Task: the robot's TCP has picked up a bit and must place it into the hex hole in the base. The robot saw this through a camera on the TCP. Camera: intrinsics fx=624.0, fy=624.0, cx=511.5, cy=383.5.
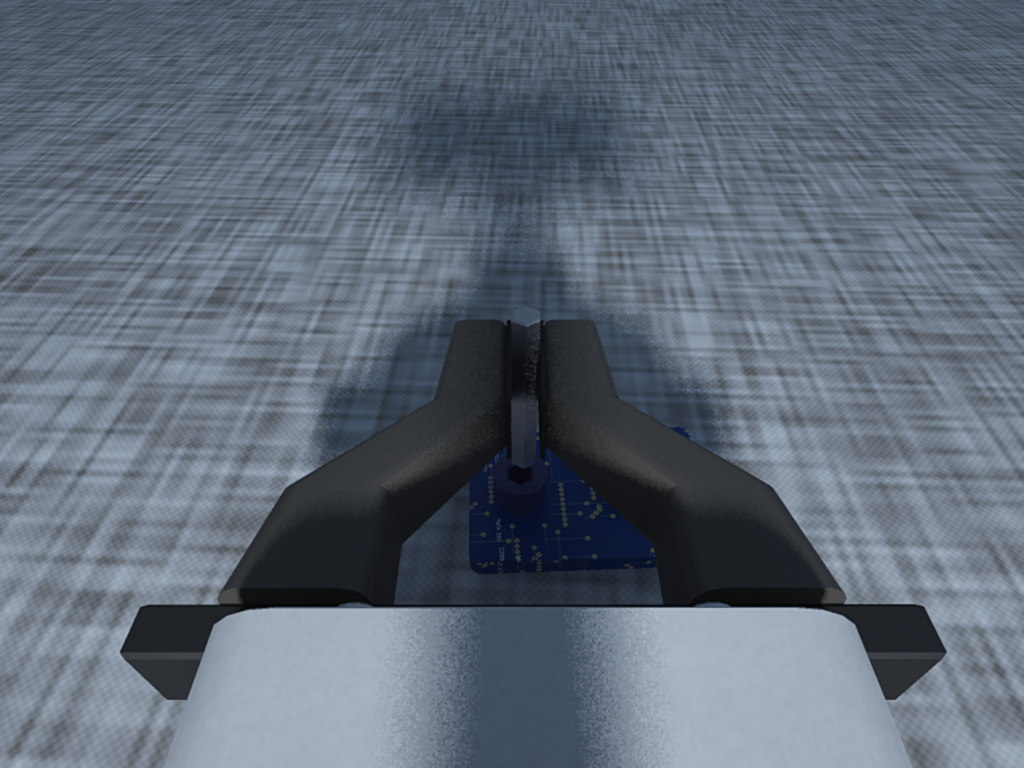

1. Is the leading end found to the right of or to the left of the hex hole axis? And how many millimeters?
Right, 0.7 mm
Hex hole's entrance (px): [520, 472]
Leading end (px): [523, 459]
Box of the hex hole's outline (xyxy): [508, 462, 532, 482]
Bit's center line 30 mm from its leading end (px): [525, 342]
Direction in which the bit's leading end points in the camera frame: [0.00, 0.72, 0.69]
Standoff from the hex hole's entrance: 4.4 mm
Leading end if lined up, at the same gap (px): [520, 458]
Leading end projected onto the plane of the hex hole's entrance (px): [523, 473]
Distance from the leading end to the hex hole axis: 0.7 mm
